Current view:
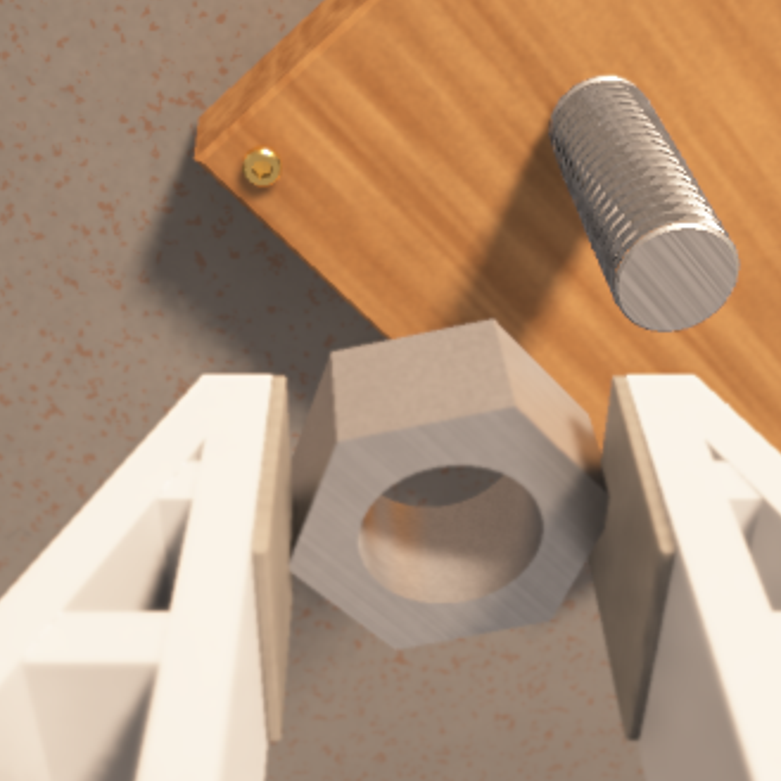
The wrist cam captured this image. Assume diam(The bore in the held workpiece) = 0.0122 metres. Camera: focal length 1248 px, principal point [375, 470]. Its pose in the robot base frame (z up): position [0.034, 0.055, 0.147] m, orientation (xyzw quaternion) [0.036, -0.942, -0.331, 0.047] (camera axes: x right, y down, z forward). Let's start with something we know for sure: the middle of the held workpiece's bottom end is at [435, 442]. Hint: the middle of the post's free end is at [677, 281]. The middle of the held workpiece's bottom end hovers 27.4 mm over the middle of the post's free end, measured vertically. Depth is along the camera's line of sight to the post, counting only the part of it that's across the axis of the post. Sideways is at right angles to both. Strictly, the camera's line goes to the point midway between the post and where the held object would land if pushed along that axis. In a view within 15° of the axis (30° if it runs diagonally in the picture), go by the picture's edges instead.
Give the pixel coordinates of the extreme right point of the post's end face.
[738, 259]

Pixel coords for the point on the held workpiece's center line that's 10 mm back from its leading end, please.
[450, 535]

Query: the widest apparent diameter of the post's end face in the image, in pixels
130

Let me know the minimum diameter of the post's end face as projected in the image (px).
102

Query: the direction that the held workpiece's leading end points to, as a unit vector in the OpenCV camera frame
[-0.07, -0.63, 0.78]

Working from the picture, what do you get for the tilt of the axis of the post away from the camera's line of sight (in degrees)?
35

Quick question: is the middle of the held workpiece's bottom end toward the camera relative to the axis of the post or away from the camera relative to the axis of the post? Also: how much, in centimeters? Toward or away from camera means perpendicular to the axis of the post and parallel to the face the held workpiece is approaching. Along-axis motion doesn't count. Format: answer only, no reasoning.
1.24 cm toward

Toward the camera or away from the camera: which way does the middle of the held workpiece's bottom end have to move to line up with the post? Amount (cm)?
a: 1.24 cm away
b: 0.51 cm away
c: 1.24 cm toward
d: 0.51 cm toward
a

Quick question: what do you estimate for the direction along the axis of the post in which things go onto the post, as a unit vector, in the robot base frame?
[0.00, 0.00, -1.00]

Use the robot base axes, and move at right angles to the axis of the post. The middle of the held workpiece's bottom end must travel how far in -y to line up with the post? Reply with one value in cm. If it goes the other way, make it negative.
-0.11

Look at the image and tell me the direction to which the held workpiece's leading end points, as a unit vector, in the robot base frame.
[0.00, 0.00, -1.00]

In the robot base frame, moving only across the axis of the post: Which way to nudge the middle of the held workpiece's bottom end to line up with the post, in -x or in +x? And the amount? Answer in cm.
2.55 cm -x

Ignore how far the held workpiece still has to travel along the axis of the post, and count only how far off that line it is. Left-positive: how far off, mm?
22.4 mm

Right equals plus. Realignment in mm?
22.4 mm

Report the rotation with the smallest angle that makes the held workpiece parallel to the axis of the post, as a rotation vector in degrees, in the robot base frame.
[0, 0, 0]
